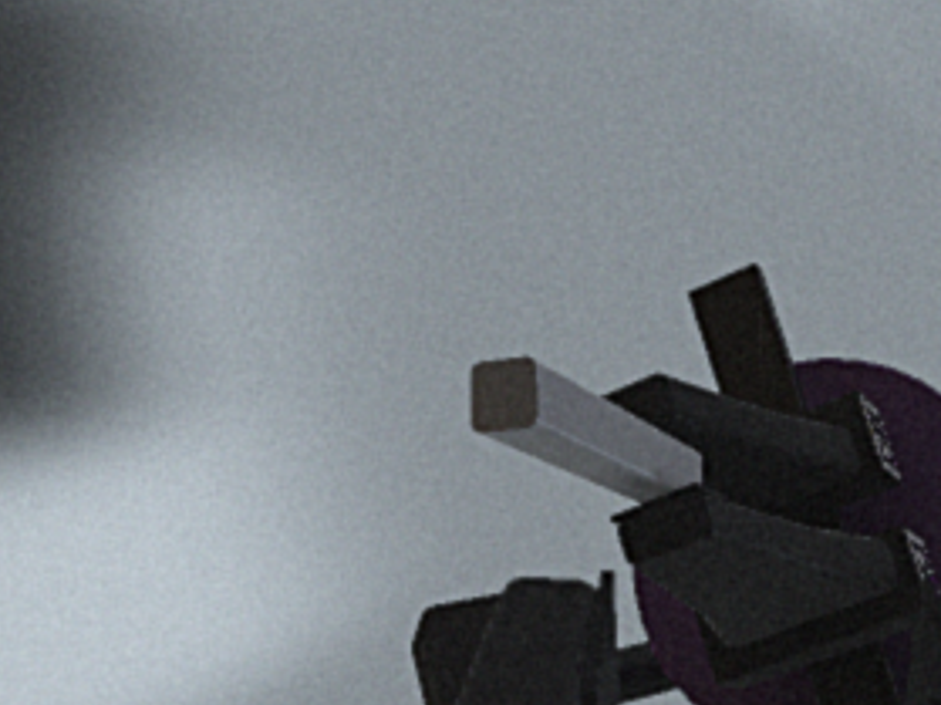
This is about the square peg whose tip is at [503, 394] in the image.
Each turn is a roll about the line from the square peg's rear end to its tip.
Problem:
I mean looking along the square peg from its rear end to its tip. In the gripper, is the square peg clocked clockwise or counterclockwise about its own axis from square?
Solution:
Counterclockwise
